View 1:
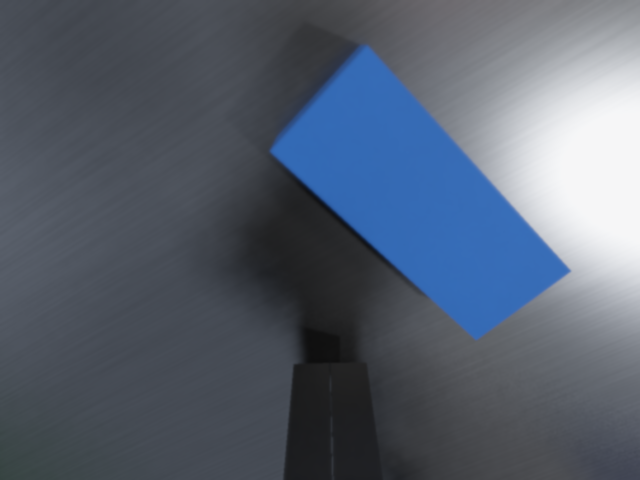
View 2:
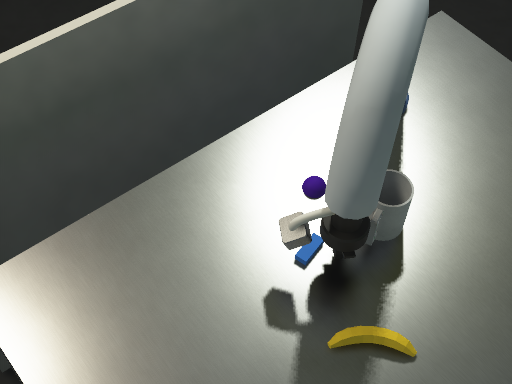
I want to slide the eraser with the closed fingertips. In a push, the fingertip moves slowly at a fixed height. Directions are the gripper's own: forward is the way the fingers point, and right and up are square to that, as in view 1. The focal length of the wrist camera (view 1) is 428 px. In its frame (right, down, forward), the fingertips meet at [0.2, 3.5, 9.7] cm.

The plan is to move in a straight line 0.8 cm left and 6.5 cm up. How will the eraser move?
It slides, and turns clockwise by about 20° (seen from above).

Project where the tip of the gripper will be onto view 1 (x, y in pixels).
[273, 91]

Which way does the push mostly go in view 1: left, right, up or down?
up
